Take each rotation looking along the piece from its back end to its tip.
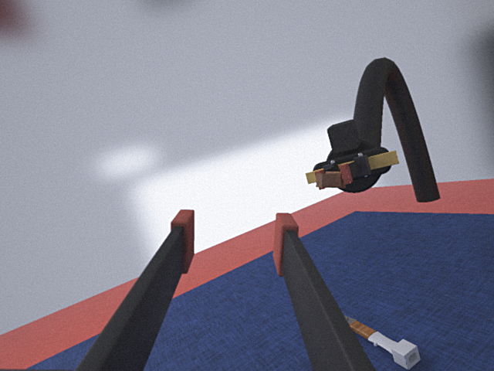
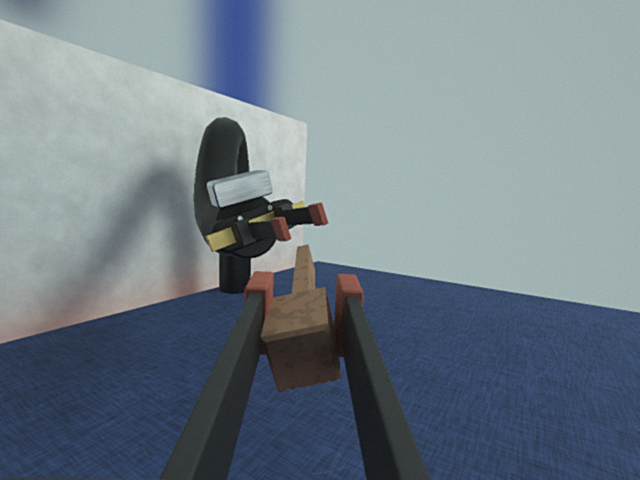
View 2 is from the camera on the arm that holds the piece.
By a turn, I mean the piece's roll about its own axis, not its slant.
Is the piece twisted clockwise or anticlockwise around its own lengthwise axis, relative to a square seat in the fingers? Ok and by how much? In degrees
Anticlockwise, 15°
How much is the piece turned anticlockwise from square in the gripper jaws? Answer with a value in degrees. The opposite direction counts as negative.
+15
